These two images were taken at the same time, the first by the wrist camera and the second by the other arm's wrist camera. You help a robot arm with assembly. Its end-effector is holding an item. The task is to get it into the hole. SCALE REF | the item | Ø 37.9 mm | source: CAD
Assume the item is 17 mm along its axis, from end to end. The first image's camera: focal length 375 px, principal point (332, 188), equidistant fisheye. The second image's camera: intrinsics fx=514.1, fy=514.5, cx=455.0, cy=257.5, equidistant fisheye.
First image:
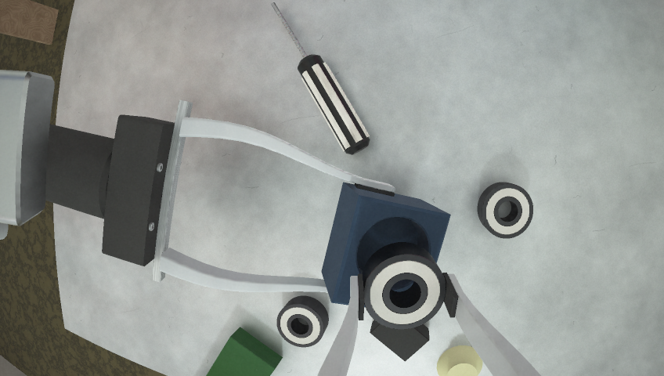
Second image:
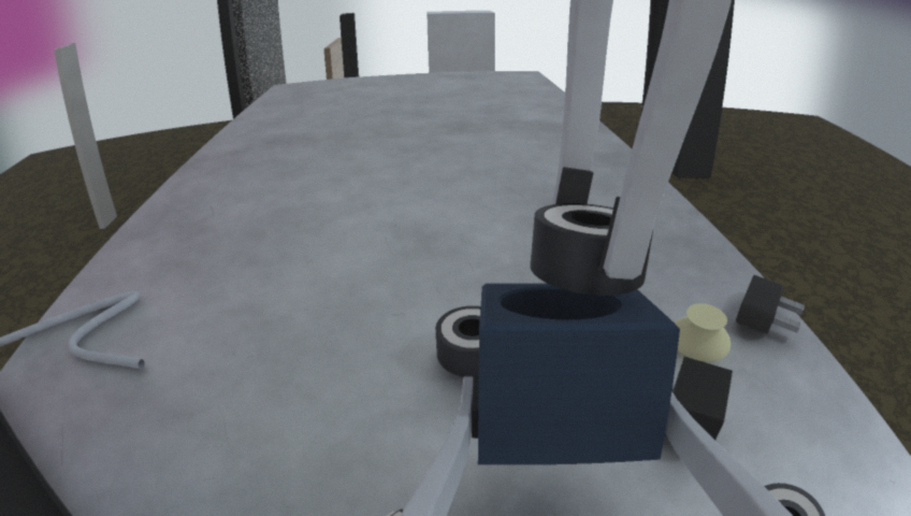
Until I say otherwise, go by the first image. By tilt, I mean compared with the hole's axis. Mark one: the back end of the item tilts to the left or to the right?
left
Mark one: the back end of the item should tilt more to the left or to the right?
right
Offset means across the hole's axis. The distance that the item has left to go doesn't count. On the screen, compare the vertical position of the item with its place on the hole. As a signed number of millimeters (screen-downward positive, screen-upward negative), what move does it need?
-9.5 mm
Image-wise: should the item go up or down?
Up
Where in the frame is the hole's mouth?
(394, 254)
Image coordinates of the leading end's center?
(400, 278)
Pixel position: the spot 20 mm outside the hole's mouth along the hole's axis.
(407, 268)
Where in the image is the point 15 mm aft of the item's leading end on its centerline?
(404, 291)
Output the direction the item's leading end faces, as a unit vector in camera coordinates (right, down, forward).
[0.04, -0.17, 0.99]
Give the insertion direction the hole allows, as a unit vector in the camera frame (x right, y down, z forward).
[-0.14, -0.16, 0.98]
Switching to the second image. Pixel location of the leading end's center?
(587, 270)
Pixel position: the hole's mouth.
(560, 301)
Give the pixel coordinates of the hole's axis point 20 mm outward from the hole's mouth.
(562, 239)
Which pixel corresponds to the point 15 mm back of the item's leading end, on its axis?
(593, 226)
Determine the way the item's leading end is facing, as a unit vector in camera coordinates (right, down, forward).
[-0.03, 0.93, 0.36]
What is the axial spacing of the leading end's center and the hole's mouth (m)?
0.0094 m
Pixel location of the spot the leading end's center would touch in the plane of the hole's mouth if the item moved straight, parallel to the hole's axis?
(586, 298)
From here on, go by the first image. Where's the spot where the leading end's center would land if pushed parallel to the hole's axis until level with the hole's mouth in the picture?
(394, 271)
